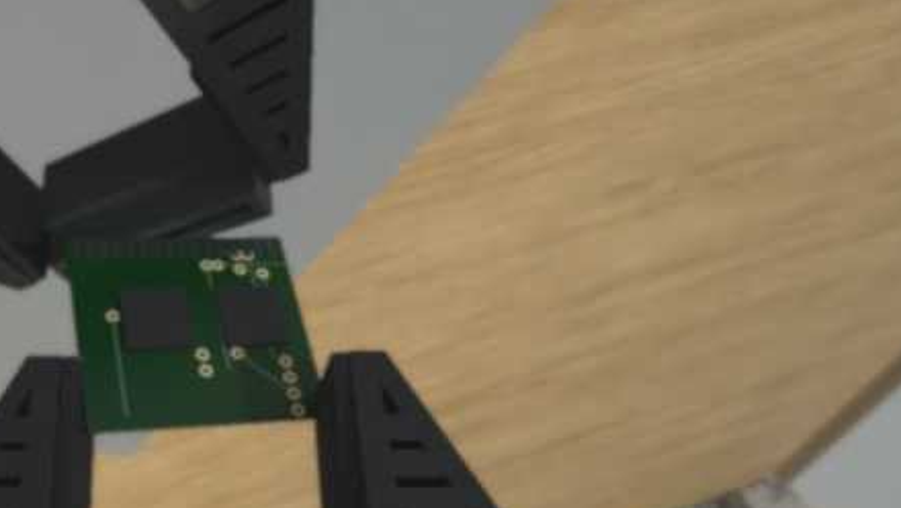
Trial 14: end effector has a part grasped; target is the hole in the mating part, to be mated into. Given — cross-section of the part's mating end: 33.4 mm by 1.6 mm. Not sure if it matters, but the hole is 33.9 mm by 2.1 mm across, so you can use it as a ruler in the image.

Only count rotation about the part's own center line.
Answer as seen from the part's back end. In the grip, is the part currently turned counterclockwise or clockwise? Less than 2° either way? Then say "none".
clockwise
